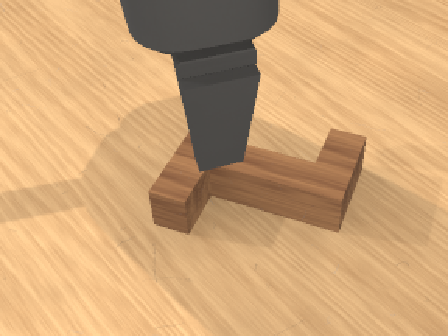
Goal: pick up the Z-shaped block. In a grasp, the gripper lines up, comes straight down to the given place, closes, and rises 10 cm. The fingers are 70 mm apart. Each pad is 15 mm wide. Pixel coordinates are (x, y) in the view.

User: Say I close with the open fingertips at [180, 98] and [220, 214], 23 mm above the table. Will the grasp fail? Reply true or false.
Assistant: true
